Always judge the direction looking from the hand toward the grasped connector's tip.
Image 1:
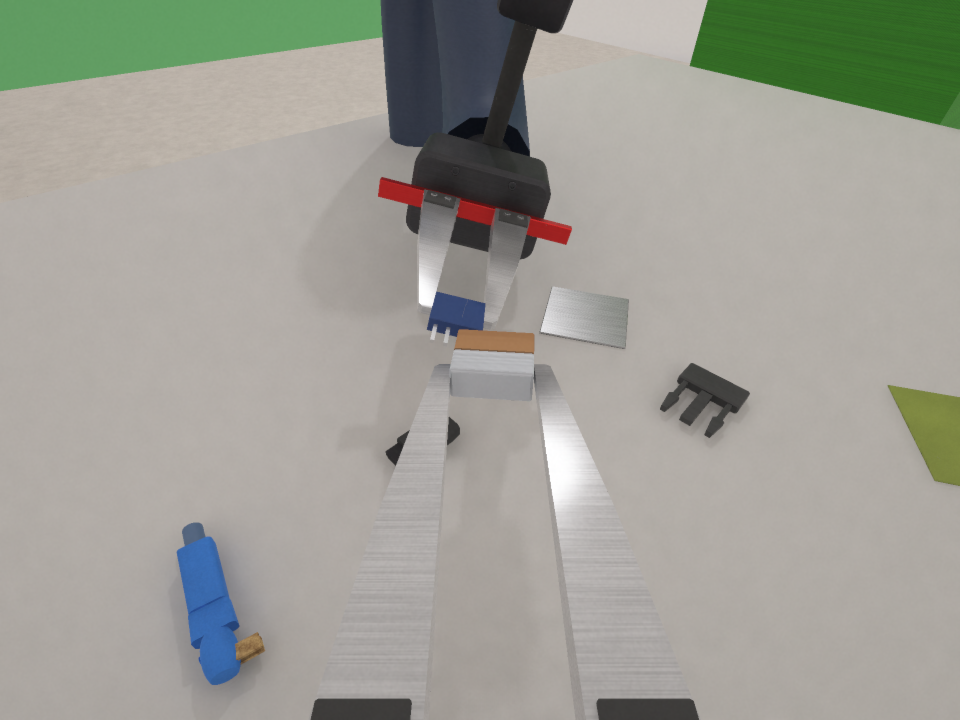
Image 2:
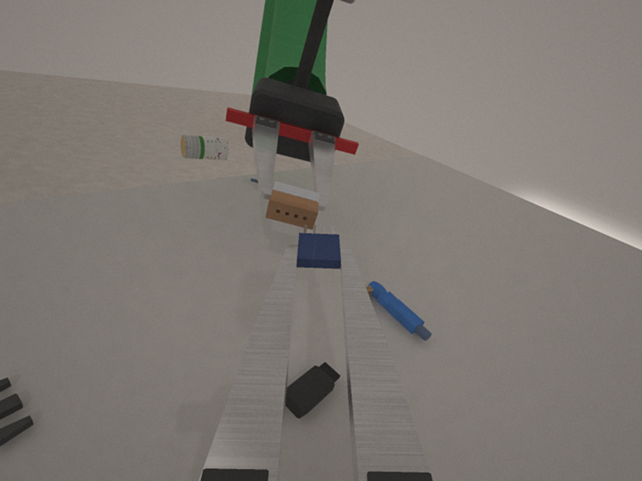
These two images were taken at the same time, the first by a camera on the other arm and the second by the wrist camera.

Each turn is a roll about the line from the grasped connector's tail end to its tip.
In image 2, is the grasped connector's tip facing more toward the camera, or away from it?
Away
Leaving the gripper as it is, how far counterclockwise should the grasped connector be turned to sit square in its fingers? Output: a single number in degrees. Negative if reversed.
0
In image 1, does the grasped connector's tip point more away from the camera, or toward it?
Toward
